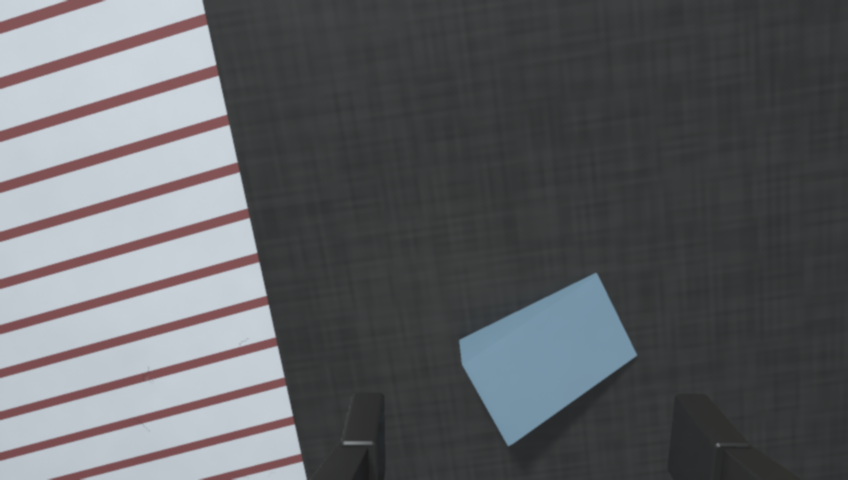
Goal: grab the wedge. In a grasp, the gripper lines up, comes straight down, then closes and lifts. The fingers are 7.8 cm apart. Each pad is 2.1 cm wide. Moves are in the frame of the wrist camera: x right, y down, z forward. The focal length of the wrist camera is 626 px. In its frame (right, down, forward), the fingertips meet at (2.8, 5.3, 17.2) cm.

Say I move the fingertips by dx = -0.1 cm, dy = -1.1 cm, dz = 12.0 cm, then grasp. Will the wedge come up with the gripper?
No

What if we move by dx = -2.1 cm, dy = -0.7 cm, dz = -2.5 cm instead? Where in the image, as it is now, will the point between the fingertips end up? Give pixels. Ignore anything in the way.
(457, 437)

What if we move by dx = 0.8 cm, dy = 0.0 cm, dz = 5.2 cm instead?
(526, 387)
